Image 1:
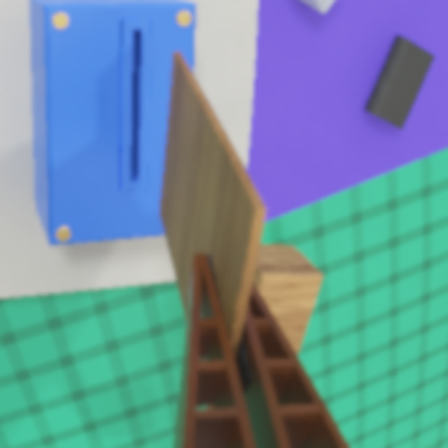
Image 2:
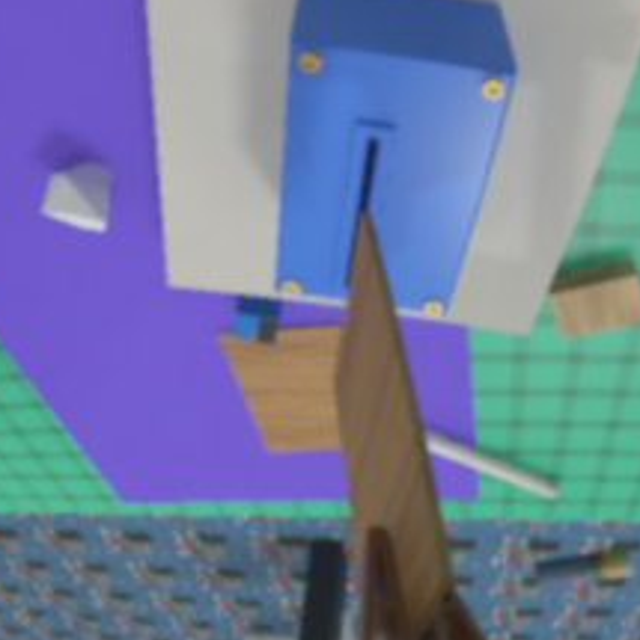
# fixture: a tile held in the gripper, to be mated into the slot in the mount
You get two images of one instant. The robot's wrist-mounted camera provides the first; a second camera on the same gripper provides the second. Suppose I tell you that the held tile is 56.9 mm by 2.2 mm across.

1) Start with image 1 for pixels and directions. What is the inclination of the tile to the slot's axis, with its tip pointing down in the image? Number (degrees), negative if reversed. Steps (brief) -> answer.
Tip at [169, 135]
50 mm back along its center line: [197, 213]
If it were straight, that would be at [229, 191]
The difference has a component of 22.0 px down in the image
At about 3.62 px/mm, that's 22.0 / 3.62 = 6.1 mm
Its tail end leans asin(6.1 / 50) = 7° that way, so its tip points up in the image
So: -7

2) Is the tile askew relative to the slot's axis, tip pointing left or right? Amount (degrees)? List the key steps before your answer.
Tip at [169, 135]
50 mm back along its center line: [197, 213]
If it were straight, that would be at [229, 191]
The difference has a component of 28.5 px left
At about 3.55 px/mm, that's 28.5 / 3.55 = 8.0 mm
Its tail end leans asin(8.0 / 50) = 9° that way, so its tip points right
So: 9° right
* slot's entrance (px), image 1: [136, 107]
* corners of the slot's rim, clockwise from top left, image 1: [132, 29], [141, 28], [138, 181], [130, 181]
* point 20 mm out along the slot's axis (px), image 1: [151, 122]
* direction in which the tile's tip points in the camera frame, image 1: [0.01, -0.53, 0.85]
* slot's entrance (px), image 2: [361, 219]
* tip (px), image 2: [350, 302]
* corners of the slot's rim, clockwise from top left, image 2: [367, 137], [380, 139], [354, 290], [344, 288]
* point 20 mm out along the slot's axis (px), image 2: [358, 267]
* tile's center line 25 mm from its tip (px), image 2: [362, 370]
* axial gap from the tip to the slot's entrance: 34.2 mm
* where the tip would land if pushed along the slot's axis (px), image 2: [355, 217]
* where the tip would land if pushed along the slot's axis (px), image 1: [140, 108]

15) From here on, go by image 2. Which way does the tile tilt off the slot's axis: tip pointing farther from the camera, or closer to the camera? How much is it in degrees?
6° farther

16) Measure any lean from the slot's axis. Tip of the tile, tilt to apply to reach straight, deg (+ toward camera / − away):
6°

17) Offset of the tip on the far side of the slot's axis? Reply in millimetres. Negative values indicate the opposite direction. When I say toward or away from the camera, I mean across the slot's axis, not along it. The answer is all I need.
-0.6
